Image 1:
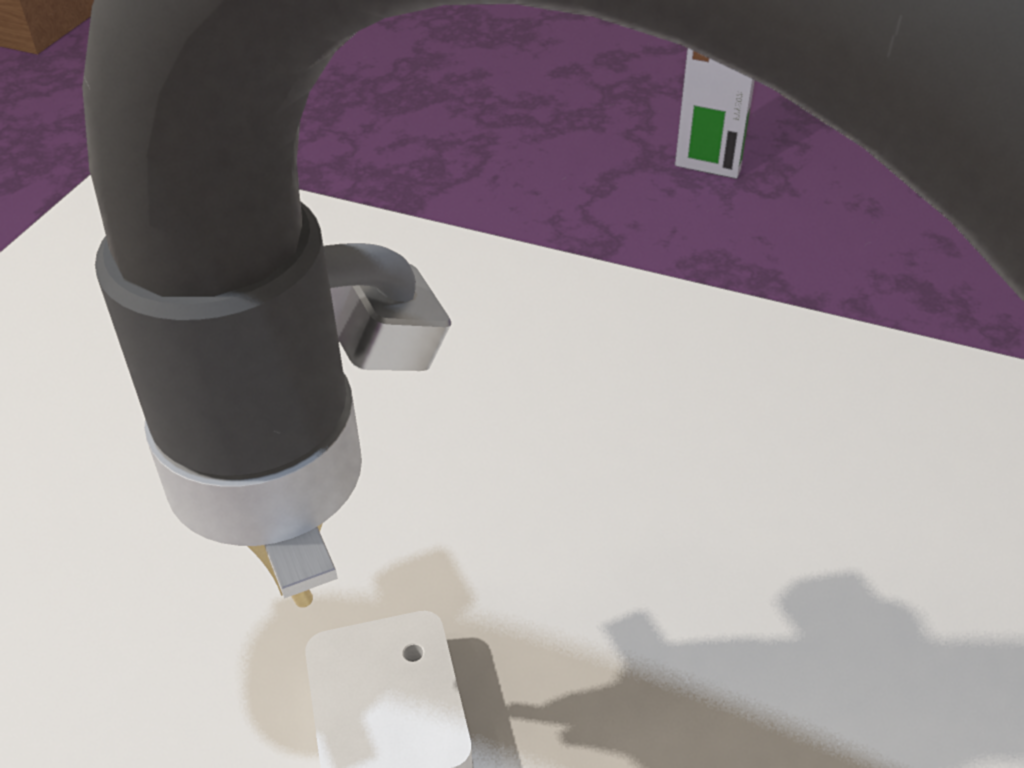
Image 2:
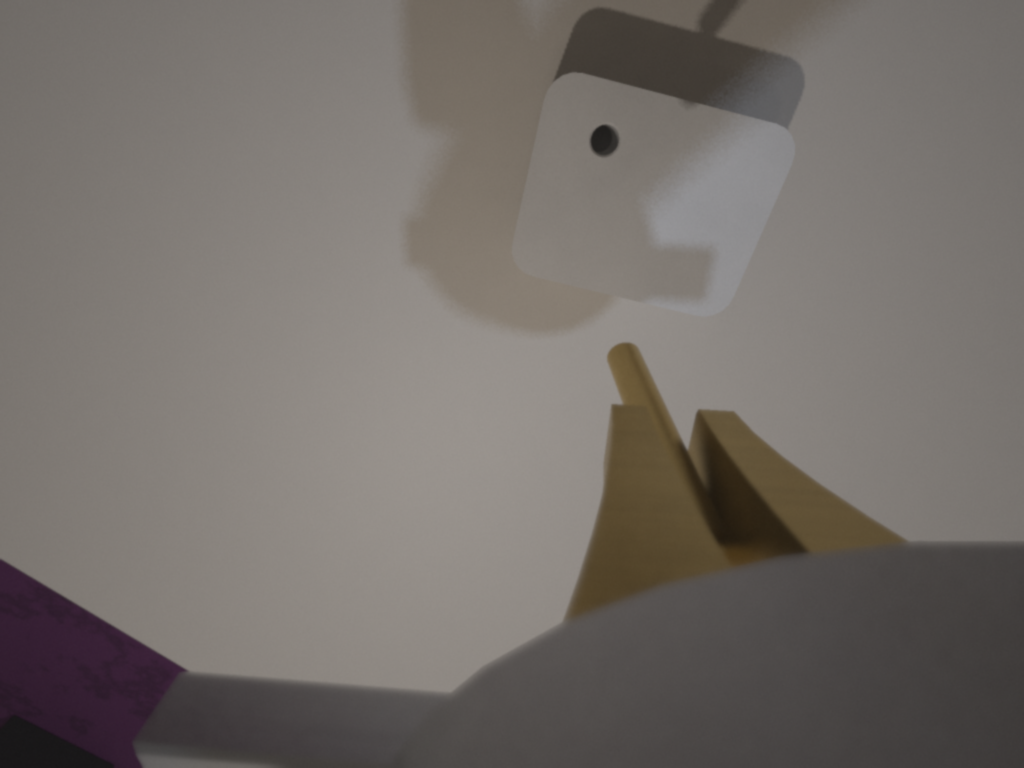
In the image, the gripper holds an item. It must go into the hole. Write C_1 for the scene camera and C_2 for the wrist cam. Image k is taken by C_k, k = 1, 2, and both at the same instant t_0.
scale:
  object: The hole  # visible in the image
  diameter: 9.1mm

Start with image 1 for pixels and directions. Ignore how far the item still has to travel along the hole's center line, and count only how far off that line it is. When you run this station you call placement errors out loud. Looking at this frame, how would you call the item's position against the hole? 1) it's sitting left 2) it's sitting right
1
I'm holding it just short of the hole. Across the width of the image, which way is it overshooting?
To the left.
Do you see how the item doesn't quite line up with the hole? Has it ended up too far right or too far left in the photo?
It's ended up too far left.
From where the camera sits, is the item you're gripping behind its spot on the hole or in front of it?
In front
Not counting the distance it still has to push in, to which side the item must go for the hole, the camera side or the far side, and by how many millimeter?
To the far side, 9.9 mm.
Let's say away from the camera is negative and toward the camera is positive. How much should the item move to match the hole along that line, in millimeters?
-9.9 mm
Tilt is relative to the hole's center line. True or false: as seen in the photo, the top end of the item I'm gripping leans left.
True
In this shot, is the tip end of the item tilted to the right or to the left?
It's tilted to the right.
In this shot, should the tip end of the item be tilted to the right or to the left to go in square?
It should be tilted to the left.
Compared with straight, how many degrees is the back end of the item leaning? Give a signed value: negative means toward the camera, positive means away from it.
-8.7°
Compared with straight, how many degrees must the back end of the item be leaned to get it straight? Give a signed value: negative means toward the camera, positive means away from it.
+8.7°
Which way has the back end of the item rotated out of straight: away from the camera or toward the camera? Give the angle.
Toward the camera, 8.7°
